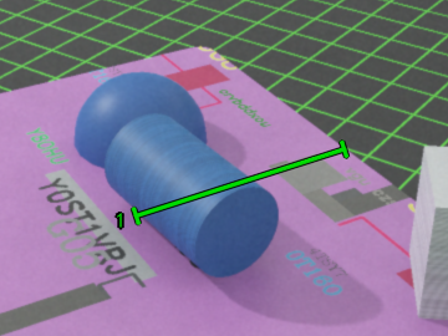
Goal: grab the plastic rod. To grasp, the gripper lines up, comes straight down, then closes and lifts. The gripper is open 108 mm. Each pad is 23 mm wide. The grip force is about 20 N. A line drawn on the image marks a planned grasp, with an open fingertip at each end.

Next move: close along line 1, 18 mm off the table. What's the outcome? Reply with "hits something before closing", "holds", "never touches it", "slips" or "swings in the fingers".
holds
